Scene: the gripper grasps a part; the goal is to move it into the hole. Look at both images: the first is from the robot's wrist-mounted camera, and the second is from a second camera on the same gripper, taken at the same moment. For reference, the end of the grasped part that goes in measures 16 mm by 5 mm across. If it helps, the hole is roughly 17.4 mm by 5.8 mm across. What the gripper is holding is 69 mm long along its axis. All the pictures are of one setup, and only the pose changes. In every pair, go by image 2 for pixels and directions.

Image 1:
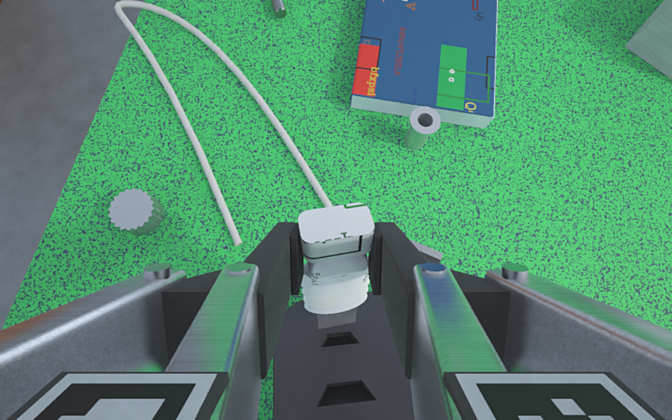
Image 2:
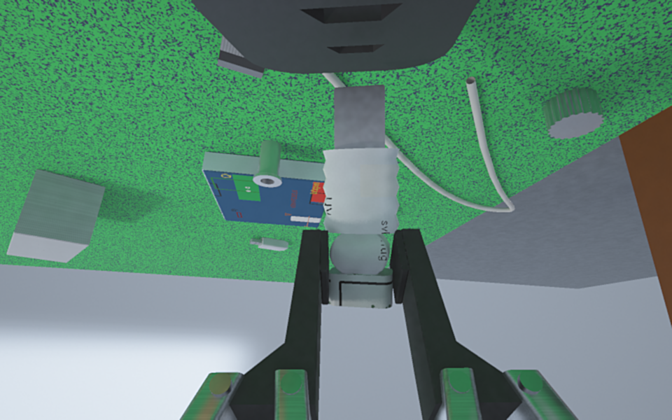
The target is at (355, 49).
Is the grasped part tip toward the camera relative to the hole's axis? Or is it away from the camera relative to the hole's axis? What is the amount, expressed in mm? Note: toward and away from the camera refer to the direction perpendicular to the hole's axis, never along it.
Away, 4.3 mm

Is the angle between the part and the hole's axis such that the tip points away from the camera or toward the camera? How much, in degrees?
0°
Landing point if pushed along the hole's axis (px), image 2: (359, 54)

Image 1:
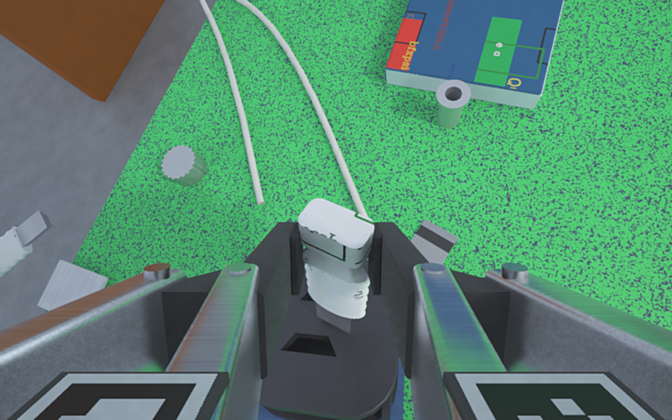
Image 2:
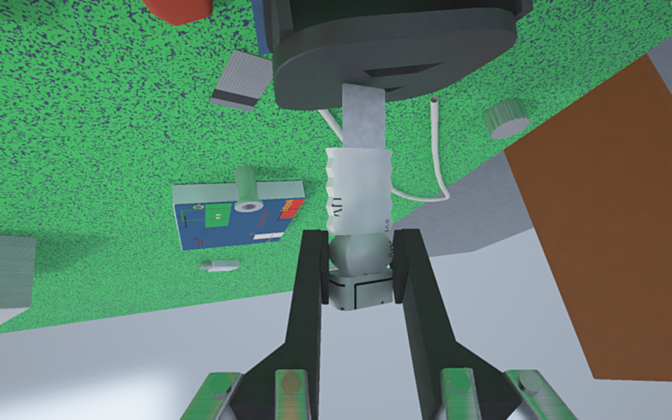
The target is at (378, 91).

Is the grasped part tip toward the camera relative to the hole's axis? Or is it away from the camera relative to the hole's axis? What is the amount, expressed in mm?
Toward, 13.4 mm

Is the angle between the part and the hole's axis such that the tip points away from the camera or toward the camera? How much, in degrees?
Away, 2°
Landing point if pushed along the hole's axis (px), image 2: (359, 84)

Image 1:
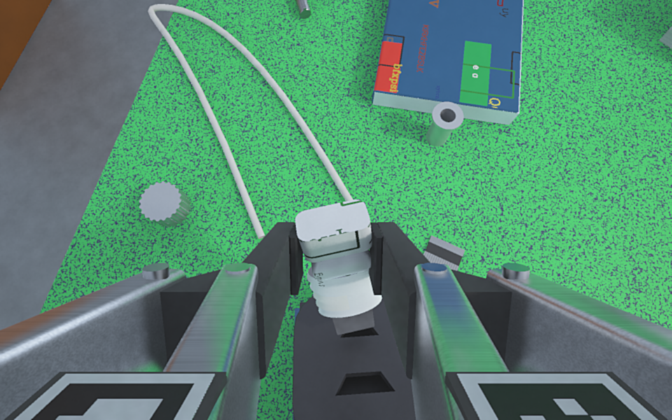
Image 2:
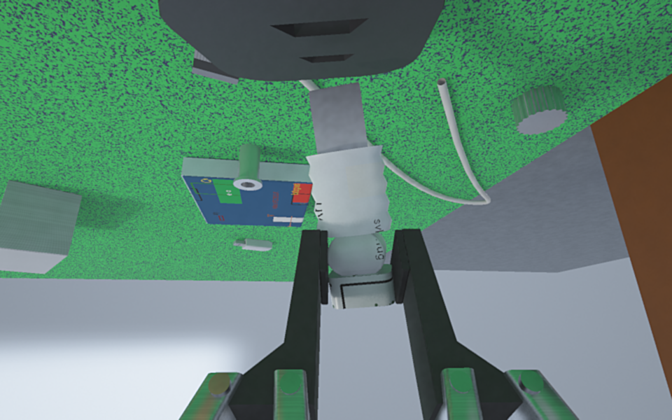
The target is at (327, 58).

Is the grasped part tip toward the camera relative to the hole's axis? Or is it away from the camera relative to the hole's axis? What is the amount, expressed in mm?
Toward, 1.8 mm

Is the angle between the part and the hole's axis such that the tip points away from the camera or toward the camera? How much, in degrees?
Toward, 2°
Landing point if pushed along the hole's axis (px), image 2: (333, 56)

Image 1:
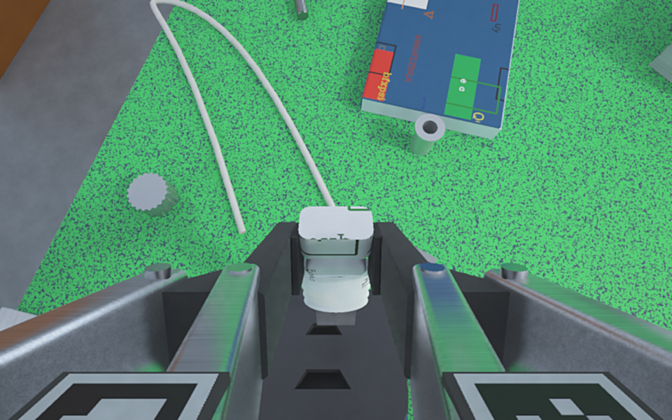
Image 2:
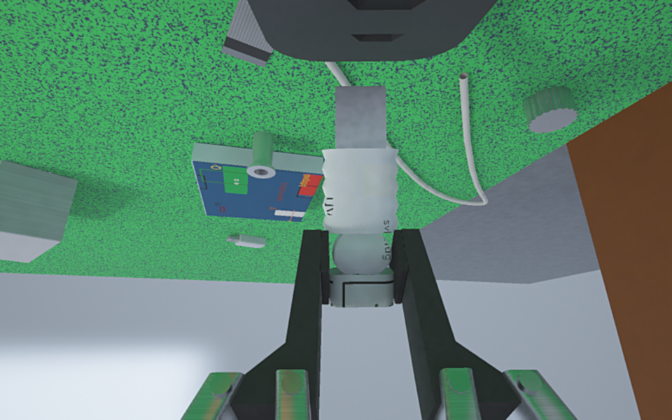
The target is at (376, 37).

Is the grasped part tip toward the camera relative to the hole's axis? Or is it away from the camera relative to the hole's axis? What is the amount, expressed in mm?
Toward, 2.9 mm

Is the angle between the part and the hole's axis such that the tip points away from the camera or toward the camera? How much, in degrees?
0°
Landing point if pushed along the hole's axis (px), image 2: (359, 34)
